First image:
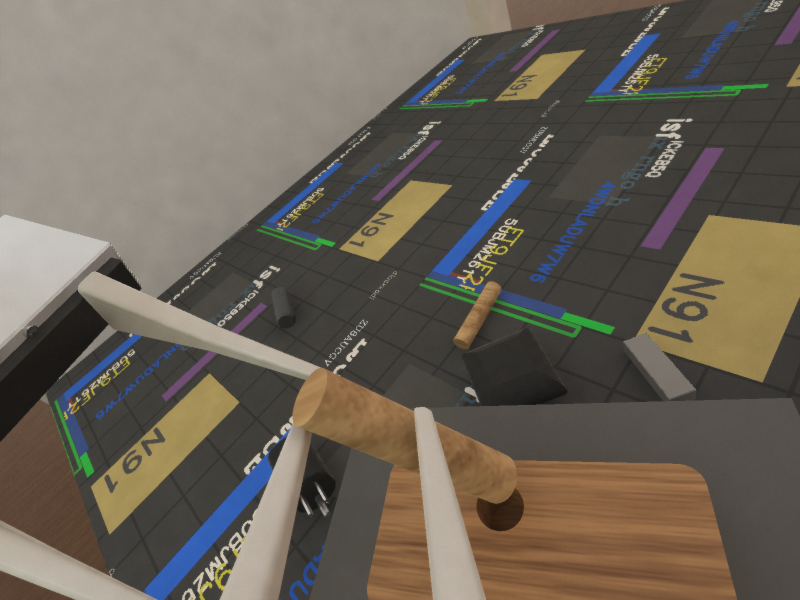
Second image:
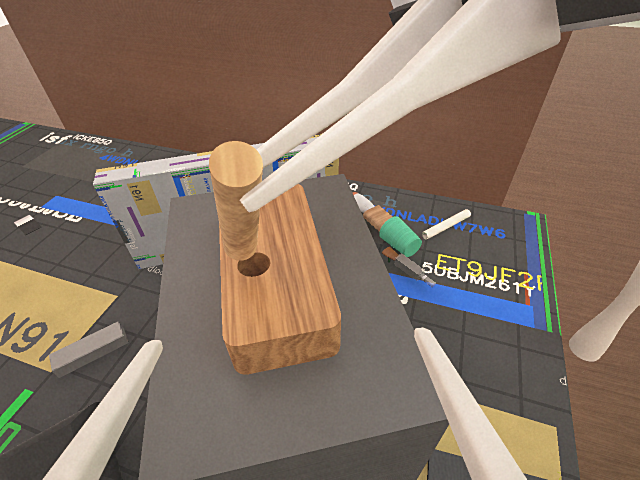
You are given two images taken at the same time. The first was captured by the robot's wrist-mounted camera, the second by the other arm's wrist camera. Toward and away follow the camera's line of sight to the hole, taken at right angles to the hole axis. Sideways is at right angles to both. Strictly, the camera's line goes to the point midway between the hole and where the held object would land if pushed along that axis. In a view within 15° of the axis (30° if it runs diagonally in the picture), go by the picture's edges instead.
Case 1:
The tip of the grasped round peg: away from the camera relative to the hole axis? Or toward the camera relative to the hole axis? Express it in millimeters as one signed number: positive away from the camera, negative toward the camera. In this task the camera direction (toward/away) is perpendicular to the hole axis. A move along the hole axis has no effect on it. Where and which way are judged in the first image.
2.3

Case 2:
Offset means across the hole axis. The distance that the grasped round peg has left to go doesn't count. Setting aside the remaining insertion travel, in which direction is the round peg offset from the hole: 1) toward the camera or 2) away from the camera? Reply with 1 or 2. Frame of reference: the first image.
2

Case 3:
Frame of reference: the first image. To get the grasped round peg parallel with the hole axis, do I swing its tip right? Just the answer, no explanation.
no

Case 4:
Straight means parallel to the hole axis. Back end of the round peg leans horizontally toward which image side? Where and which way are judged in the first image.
Left
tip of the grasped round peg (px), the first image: (497, 478)
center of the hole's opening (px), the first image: (499, 505)
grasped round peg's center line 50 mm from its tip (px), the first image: (363, 419)
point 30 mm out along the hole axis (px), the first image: (473, 462)
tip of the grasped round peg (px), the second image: (240, 244)
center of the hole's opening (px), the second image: (253, 264)
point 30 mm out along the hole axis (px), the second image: (242, 212)
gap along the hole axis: 11.3 mm
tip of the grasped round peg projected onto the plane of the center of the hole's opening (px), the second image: (244, 262)
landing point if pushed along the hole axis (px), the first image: (506, 493)
